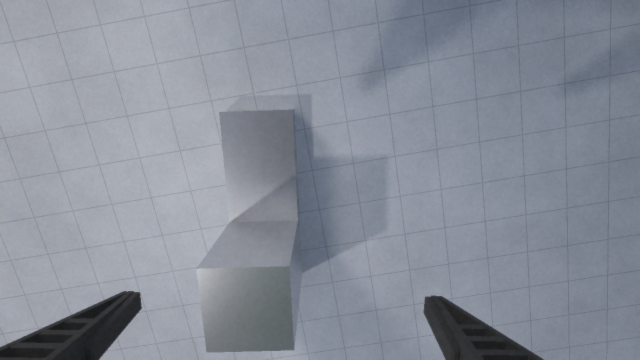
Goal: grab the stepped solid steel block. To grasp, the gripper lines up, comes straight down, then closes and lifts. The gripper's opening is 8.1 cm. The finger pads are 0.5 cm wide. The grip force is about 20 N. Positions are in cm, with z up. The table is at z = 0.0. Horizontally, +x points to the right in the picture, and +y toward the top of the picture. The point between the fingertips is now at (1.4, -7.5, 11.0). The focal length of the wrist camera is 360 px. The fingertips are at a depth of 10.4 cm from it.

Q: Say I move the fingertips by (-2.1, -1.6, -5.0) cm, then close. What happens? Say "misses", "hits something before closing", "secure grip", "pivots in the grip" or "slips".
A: secure grip

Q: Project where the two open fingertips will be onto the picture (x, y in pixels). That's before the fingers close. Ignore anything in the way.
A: (152, 269) and (339, 272)

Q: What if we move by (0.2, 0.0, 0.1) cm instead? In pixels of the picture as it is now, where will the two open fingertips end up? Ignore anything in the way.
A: (149, 301) and (433, 305)

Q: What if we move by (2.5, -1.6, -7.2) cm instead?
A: (267, 248) and (432, 250)
